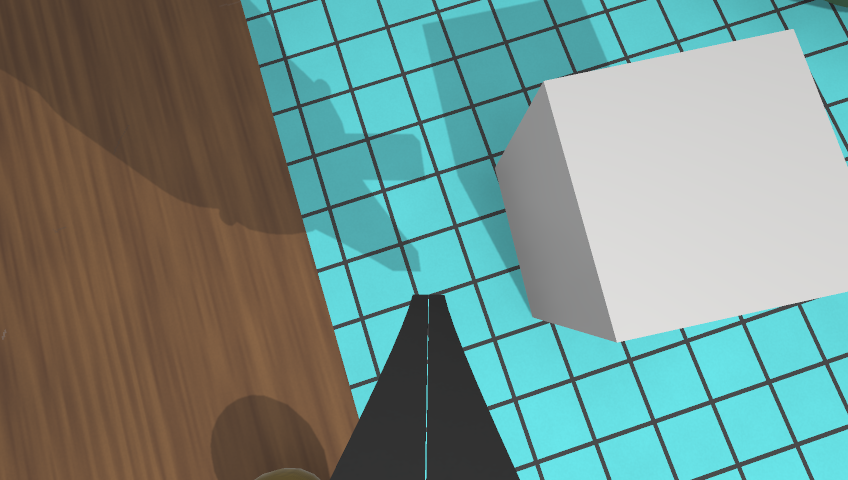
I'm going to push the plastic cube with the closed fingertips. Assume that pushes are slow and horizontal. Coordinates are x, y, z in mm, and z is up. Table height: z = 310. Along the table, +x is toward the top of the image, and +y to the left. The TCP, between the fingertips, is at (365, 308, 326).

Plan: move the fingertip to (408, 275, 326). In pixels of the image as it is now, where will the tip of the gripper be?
(526, 171)

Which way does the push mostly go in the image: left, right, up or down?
up

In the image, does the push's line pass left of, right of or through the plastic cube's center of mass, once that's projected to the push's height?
Left of it

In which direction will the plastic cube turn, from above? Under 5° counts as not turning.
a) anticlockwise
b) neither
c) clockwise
c

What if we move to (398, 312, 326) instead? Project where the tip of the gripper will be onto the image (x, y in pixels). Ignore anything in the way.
(416, 200)

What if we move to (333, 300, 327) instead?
(456, 405)
